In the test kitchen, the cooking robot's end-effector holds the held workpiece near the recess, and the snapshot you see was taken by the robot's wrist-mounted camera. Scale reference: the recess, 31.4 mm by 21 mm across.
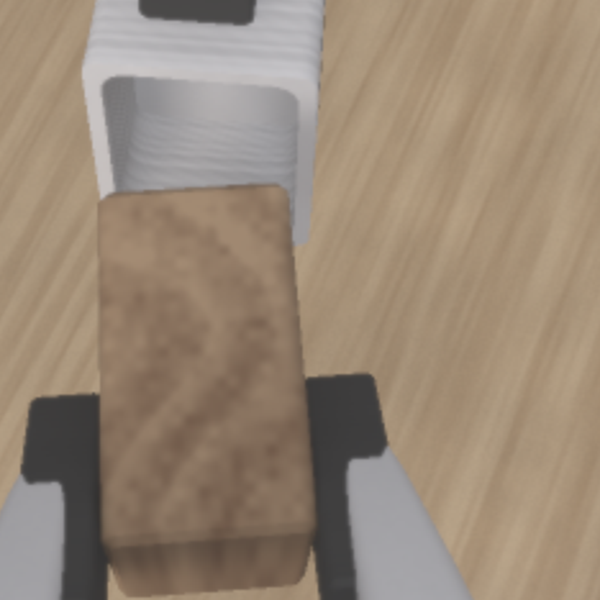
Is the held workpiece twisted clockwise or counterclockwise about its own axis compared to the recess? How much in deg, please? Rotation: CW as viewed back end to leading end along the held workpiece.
1.0° clockwise

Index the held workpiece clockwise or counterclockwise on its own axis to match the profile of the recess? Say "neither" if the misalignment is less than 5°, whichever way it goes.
neither

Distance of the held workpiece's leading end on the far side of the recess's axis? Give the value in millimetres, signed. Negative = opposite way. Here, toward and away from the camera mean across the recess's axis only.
-2.3

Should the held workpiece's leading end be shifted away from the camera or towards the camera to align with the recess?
away

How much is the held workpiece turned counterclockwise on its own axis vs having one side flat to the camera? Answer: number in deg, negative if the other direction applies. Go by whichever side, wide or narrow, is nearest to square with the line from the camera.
0.0

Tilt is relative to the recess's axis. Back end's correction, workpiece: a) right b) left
b

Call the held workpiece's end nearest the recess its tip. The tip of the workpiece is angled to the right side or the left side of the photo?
It is angled to the left side.

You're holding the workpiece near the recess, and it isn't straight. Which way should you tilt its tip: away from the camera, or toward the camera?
away

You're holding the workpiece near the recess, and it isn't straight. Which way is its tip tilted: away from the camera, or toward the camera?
toward
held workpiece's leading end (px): [195, 237]
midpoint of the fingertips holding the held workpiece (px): [205, 433]
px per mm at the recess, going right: 9.0
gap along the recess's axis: 10.8 mm
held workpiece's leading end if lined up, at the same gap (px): [191, 248]
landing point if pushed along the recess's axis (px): [206, 150]
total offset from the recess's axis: 2.4 mm
